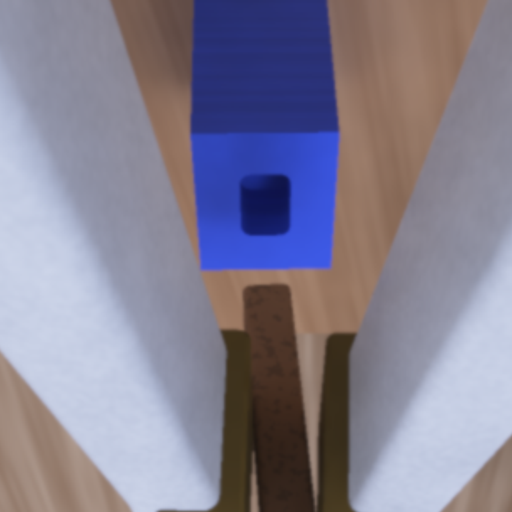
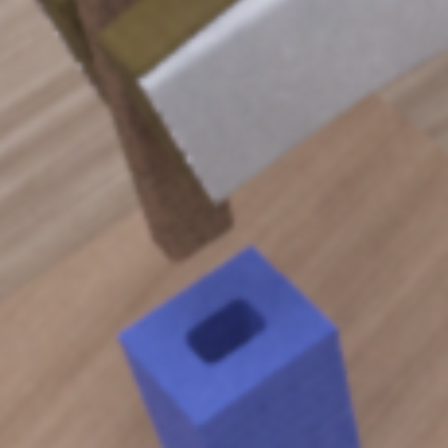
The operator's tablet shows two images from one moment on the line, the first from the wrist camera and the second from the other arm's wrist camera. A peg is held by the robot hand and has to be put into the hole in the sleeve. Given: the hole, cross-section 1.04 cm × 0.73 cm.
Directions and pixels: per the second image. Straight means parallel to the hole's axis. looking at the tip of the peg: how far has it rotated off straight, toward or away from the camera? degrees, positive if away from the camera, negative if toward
+3°
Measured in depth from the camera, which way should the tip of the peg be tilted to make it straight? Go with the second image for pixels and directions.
Toward the camera
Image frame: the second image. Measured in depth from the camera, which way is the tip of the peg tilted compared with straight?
Away from the camera
